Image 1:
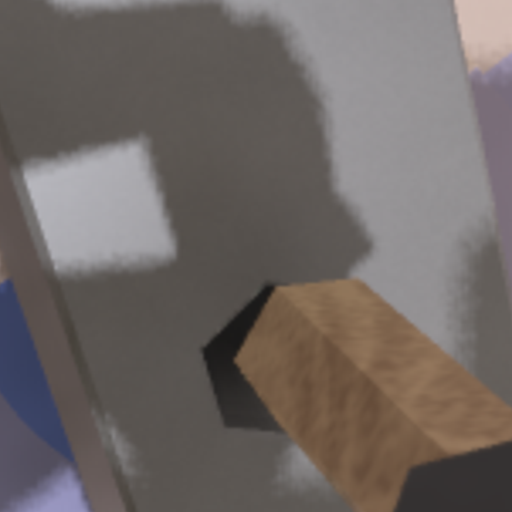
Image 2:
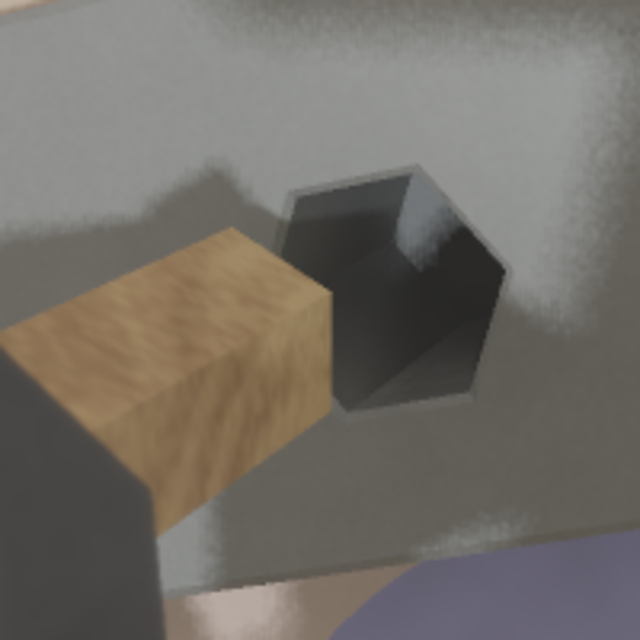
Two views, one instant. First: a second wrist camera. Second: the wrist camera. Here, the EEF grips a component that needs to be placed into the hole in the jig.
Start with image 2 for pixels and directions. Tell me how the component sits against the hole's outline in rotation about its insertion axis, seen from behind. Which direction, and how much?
Counterclockwise, 16 degrees
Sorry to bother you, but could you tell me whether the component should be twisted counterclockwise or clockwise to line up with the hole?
Clockwise
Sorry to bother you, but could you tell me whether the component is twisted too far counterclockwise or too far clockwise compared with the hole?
Counterclockwise
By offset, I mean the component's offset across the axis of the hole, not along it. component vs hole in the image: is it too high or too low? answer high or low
low
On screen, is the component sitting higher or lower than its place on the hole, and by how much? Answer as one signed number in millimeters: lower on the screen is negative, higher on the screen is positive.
-2 mm
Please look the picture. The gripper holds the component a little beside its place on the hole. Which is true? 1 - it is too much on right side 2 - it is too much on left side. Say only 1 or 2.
2
